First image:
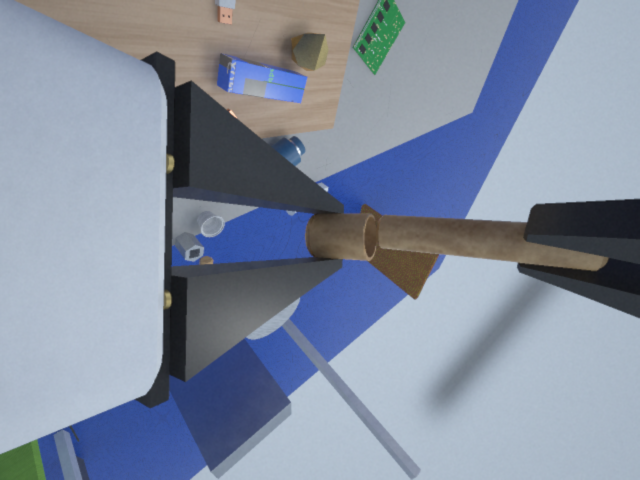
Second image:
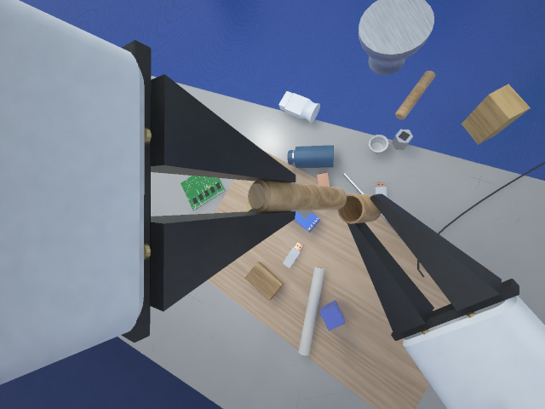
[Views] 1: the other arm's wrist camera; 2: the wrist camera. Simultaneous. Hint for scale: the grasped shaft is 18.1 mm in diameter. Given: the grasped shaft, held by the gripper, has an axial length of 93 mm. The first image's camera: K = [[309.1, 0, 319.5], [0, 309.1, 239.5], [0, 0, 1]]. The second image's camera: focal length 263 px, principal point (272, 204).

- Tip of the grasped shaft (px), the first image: (380, 231)
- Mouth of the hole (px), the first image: (370, 237)
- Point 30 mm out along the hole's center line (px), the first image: (433, 239)
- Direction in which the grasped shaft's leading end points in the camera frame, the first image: [-0.88, -0.09, 0.47]
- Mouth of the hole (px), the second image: (350, 208)
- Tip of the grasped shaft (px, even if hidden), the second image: (337, 198)
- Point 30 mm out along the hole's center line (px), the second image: (328, 209)
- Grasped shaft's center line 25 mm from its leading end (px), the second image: (321, 197)
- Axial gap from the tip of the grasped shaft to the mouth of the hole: 1 mm
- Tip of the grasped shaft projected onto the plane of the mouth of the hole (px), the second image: (338, 198)
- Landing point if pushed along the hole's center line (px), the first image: (378, 231)
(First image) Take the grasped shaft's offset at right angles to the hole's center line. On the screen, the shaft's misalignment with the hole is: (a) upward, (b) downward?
(a) upward
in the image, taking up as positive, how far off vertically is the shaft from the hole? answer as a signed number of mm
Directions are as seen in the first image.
+3 mm
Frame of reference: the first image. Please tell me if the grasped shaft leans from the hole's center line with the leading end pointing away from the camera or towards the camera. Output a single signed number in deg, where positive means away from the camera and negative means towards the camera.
2.2
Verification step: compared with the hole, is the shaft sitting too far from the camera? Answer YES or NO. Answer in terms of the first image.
YES
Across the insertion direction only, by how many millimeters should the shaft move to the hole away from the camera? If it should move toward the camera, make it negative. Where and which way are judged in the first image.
-13 mm
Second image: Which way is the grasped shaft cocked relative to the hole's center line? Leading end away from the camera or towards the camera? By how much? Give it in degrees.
3.8° away
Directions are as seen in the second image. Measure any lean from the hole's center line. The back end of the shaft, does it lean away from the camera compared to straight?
No
